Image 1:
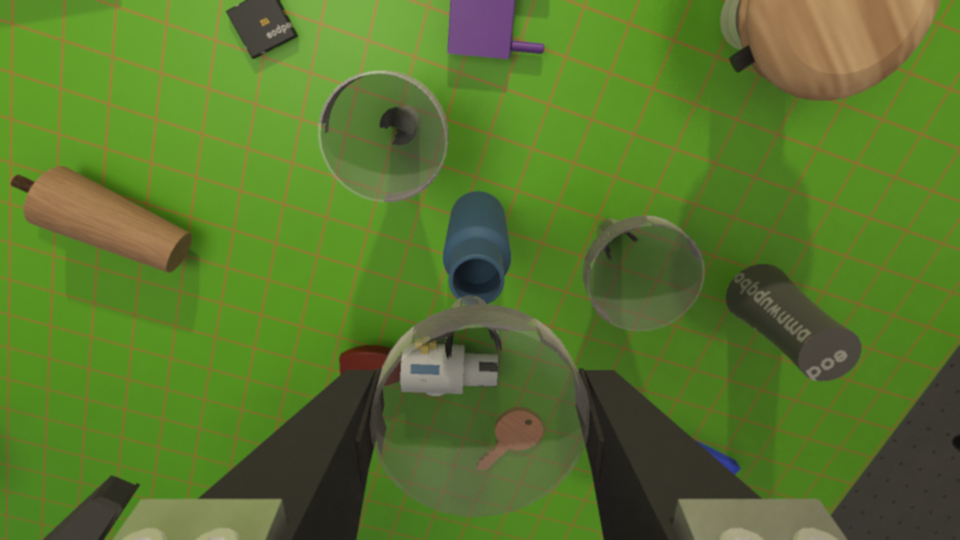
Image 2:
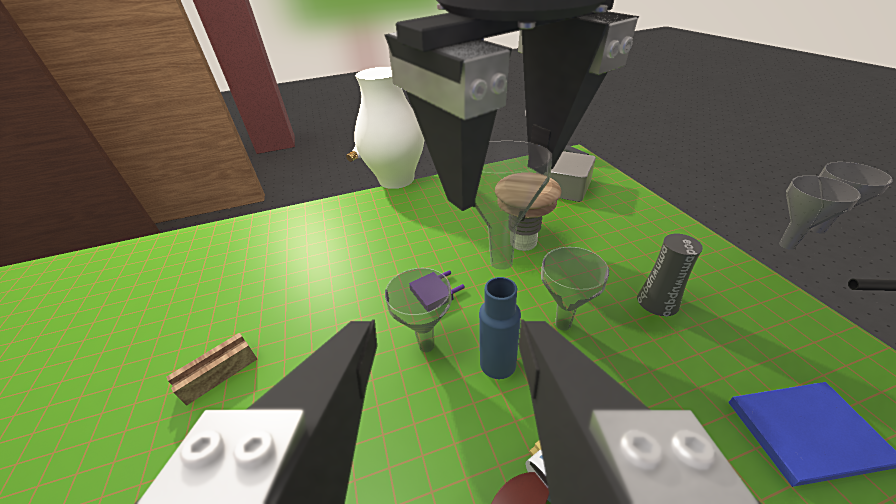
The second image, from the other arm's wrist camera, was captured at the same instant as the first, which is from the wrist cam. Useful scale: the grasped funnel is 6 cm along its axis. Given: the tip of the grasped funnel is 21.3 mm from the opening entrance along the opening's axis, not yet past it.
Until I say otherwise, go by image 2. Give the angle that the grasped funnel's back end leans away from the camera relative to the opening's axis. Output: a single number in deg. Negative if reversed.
6
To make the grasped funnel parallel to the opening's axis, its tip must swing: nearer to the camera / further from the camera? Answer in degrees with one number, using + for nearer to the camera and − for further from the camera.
-6
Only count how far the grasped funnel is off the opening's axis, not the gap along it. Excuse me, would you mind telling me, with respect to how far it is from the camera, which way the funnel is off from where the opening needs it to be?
Too near the camera
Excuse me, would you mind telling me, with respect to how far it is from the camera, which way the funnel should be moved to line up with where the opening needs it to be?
Farther from the camera
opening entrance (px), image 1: (476, 281)
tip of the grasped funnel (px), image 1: (469, 313)
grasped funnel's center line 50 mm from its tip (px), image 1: (478, 399)
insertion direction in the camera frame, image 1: [0.00, -0.37, 0.93]
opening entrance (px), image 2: (500, 287)
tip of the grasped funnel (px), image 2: (501, 263)
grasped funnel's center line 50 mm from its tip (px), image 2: (502, 176)
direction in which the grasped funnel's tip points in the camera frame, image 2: [0.07, 0.83, 0.55]
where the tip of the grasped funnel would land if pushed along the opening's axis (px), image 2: (500, 290)
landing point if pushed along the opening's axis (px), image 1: (471, 285)
